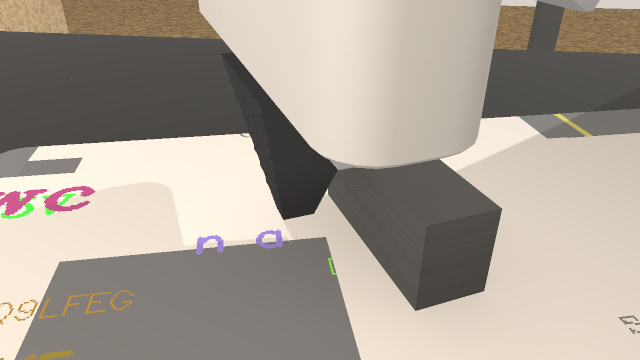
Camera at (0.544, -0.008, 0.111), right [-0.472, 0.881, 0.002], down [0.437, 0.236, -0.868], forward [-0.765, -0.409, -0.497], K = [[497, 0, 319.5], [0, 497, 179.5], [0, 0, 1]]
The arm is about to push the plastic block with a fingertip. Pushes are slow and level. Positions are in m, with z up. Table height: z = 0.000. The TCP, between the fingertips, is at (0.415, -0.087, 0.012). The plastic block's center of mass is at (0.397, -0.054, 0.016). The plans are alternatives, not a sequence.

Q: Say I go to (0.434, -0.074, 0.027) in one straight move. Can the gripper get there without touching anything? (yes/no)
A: yes

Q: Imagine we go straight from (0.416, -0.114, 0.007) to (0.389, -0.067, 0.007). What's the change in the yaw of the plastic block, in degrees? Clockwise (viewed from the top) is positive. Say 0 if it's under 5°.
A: 18

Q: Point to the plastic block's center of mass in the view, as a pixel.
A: (398, 199)

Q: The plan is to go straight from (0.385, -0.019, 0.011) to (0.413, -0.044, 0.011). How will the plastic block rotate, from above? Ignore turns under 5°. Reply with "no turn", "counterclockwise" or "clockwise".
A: clockwise

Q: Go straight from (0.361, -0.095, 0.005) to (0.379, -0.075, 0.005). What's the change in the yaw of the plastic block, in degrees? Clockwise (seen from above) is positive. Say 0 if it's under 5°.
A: 0

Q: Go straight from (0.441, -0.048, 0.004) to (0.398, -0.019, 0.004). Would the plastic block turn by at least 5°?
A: Yes.

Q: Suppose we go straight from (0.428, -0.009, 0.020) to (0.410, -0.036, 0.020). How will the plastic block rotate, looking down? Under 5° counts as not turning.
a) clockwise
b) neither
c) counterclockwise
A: b

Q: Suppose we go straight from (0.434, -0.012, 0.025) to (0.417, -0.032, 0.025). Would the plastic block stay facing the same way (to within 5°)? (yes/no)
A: yes

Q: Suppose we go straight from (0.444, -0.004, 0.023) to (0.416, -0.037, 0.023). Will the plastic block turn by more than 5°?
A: No.

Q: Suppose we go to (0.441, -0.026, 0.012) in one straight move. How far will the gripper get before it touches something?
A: About 0.038 m
